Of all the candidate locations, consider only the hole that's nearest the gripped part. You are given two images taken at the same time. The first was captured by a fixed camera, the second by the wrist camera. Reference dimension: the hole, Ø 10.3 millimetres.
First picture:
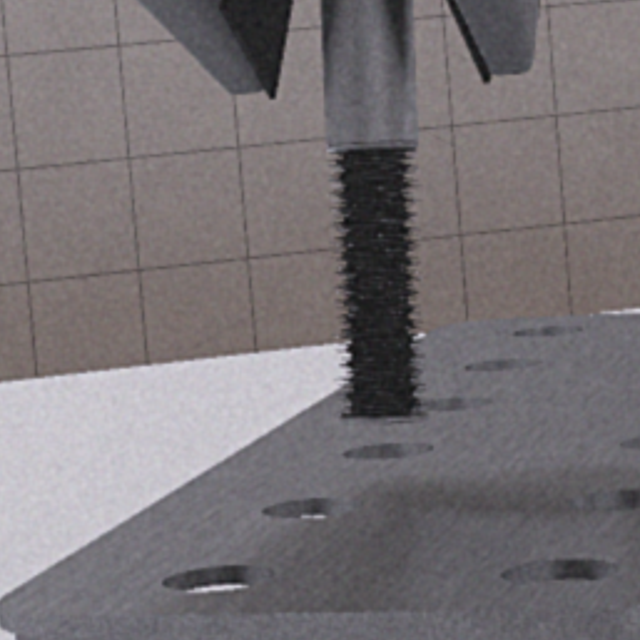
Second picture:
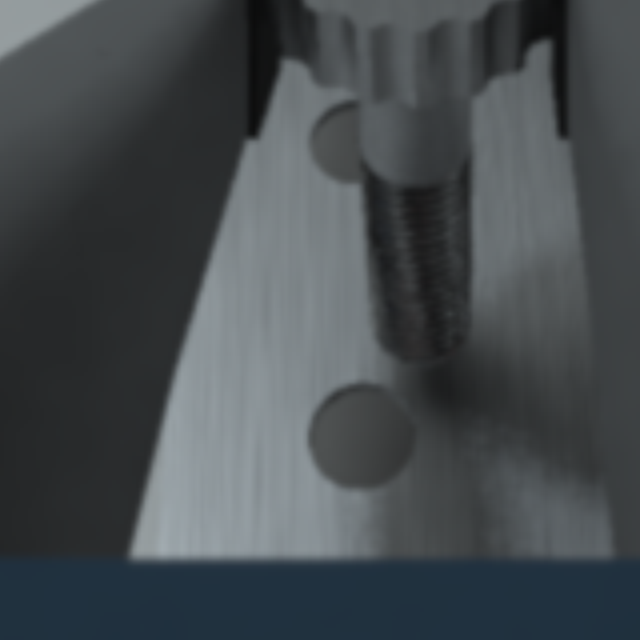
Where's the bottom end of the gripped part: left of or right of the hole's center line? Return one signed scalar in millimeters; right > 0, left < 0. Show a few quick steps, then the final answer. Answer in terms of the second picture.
Lower end at (421, 321), hole at (361, 435)
Gap along the axis ≈ 7.3 mm
Pushed straight in, it lands at (422, 354)
Its miss has a component of 67.6 px right
Scale that way ≈ 10.31 px/mm
Offset = 67.6 / 10.31 = 6.6 mm
So: 6.6

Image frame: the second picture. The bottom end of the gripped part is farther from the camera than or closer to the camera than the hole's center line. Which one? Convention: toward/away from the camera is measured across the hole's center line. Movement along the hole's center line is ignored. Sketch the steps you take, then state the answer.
The second picture: lower end at (421, 321), hole at (361, 435)
The first picture: lower end at (383, 422), hole at (312, 507)
Let g be the gap along the axis, d the offset away from the second picture's camera, and s the offset to the right in the second picture
s ≈ 6.6 mm
In the second picture it looks 9.1 mm out along the axis: 0.37 g + 0.93 d - 0.04 s = 9.1
In the first picture it looks 8.2 mm out along the axis: 0.98 g + 0.18 d - 0.04 s = 8.2
Solving: g = 7.3 mm, d = 7.2 mm
So: Farther

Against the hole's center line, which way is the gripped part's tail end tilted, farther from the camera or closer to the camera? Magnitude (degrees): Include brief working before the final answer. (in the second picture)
If it were straight, the gripped part would be seen about 25° from end-on
It's seen about 31° from end-on
Its tail end leans 31 - 25 = 6° farther from the camera, so its lower end points closer to the camera
So: Farther, 6°

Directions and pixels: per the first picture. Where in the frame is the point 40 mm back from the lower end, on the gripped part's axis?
(367, 36)

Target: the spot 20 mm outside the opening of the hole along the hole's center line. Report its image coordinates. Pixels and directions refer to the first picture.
(295, 313)

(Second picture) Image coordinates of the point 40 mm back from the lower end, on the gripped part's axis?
(413, 52)

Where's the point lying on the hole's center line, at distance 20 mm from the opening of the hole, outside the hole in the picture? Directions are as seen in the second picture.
(351, 345)

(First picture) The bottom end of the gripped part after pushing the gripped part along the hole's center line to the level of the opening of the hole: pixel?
(388, 491)
